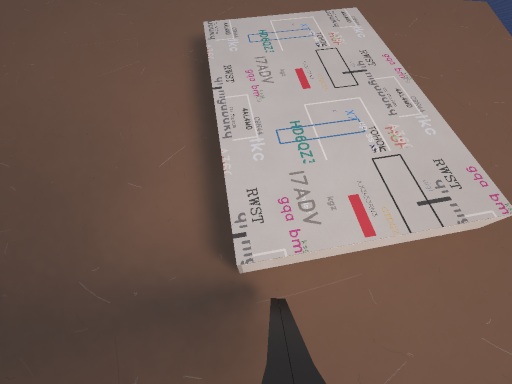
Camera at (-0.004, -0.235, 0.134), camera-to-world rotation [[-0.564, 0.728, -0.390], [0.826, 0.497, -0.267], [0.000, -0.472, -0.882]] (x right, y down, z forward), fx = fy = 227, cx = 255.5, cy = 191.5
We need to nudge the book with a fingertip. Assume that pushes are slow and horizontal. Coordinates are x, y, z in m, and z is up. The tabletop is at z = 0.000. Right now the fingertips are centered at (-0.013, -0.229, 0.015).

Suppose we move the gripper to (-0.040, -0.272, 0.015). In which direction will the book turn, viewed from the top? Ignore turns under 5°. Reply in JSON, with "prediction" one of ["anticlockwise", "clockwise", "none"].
{"prediction": "clockwise"}

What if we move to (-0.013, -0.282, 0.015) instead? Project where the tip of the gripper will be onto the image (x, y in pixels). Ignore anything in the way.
(193, 242)

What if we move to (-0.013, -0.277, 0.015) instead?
(200, 247)

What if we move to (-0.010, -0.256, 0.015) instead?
(227, 275)

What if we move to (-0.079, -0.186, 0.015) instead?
(411, 241)

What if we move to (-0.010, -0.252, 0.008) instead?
(236, 281)
